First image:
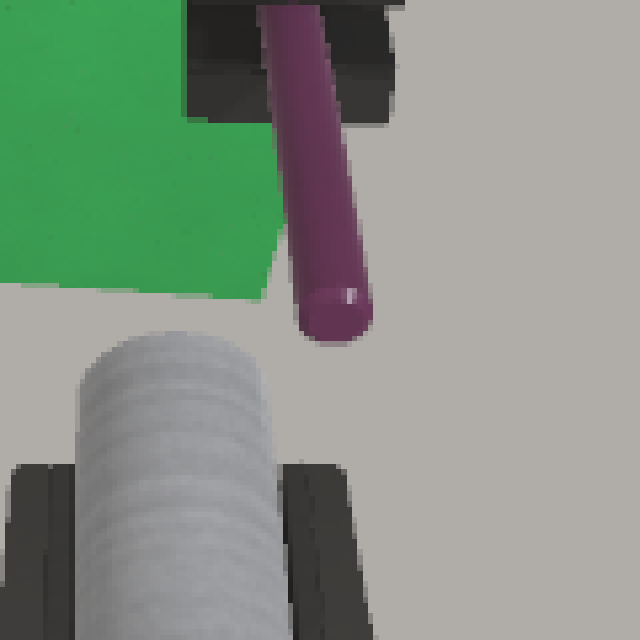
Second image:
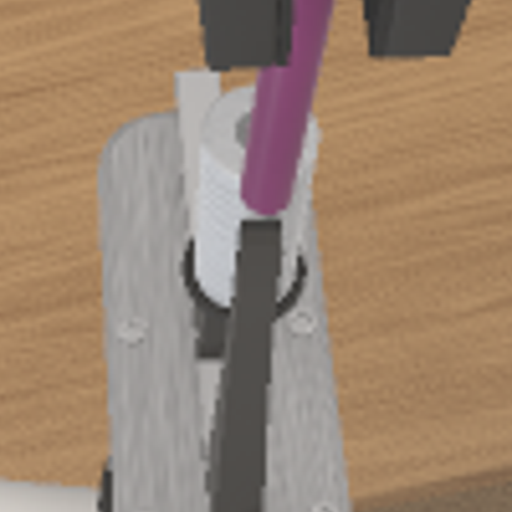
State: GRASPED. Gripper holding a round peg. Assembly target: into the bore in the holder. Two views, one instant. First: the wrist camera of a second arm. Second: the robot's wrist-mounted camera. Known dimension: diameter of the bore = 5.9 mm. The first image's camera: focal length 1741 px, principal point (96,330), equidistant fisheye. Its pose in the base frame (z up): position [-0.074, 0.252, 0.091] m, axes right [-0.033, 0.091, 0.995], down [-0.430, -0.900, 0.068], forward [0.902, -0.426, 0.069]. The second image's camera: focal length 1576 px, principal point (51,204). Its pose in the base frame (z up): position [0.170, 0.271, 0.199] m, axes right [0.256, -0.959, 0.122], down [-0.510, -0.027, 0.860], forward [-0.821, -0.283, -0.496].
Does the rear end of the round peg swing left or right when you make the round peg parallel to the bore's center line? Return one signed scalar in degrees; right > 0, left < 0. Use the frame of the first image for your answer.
-0.2
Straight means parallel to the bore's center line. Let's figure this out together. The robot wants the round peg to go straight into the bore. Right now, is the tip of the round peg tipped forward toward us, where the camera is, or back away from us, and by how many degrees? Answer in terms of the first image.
Forward toward us, 1.5 degrees.
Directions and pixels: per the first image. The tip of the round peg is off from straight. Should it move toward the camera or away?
away
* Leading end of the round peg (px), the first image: (336,323)
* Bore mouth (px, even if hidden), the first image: (172,397)
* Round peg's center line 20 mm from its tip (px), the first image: (312,158)
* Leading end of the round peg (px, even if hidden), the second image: (265,195)
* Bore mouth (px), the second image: (260,131)
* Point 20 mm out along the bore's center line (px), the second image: (273,28)
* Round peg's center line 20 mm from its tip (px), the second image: (284,92)
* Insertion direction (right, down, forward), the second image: [0.05, 0.49, 0.87]
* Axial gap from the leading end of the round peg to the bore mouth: 6.4 mm
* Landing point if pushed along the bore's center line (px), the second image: (261,224)
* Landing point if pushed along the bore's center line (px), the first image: (345,386)
